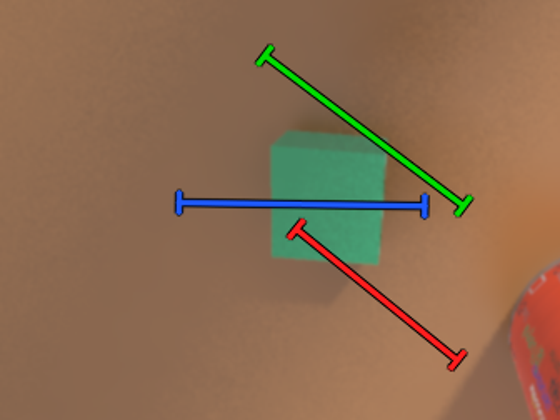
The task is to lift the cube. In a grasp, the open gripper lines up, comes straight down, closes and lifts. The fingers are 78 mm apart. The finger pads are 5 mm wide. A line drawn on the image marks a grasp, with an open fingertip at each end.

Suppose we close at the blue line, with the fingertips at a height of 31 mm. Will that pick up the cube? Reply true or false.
true
